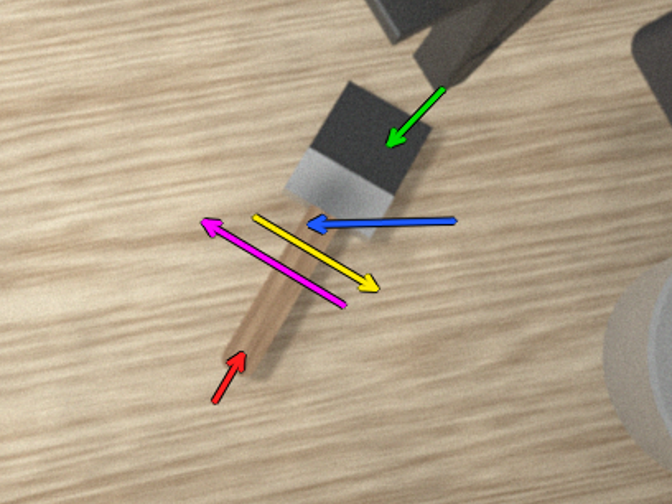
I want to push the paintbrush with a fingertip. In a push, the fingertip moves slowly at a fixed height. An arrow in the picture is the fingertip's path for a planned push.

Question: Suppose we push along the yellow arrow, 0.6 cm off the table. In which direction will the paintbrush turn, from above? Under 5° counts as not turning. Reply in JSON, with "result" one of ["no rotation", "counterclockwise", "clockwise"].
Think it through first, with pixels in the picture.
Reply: The push goes from (255, 217) to (375, 288).
In the picture, it goes mostly right.
The center of mass is at (329, 207).
The push's line passes below the center of mass.
Pushing right, below the center of mass, turns it counterclockwise.
Answer: {"result": "counterclockwise"}
